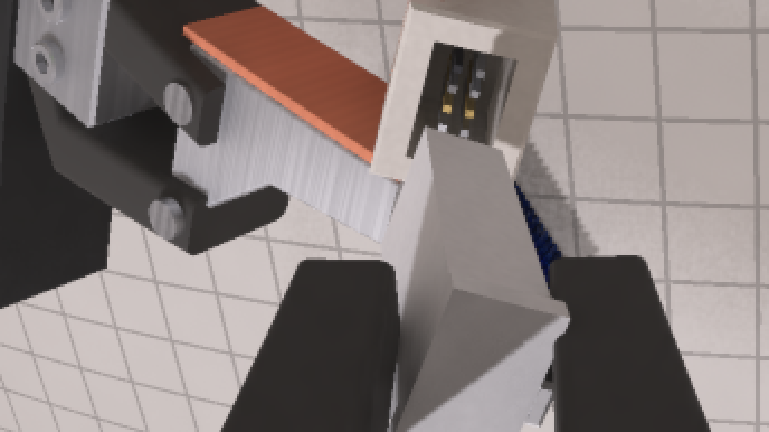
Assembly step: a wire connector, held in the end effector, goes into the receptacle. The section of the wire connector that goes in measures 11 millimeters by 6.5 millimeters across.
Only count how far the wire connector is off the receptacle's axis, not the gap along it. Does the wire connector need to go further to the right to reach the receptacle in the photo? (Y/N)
Y
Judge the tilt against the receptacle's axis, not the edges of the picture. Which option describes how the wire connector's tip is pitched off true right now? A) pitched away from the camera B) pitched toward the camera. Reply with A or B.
A
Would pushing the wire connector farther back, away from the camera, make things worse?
Yes
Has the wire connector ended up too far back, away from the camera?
Yes
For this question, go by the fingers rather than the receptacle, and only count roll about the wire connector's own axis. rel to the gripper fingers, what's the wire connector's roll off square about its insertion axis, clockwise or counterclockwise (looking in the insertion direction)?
clockwise
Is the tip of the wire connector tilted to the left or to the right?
The tip is tilted to the left.
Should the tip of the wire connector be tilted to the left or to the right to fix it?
The tip should be tilted to the right.
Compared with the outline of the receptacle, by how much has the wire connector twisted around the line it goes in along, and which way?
Clockwise, 7°.
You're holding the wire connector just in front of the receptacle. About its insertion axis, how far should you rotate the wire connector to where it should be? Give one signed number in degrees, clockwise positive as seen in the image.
-7°
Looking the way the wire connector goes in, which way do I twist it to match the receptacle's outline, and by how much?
Counterclockwise, 7°
